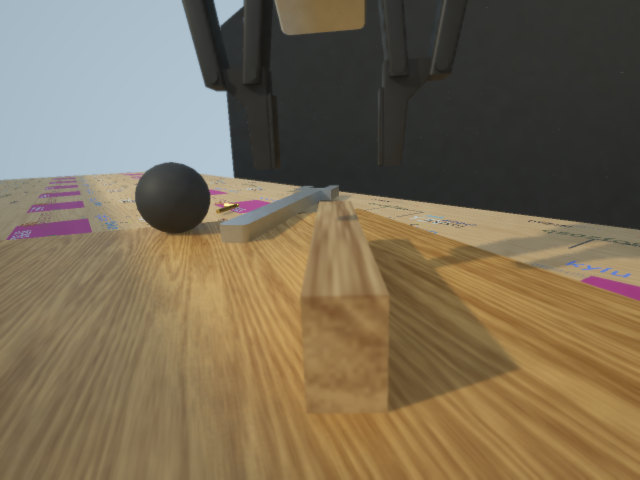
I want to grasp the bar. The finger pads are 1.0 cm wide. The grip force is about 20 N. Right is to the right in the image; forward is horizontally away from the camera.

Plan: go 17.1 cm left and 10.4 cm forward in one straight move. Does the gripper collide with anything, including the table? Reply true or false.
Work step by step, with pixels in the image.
Path of the gripper's tip: [327, 166] to [74, 167]
Height above the table: 5.6 cm to 5.6 cm
Nothing is in the way.
Answer: false
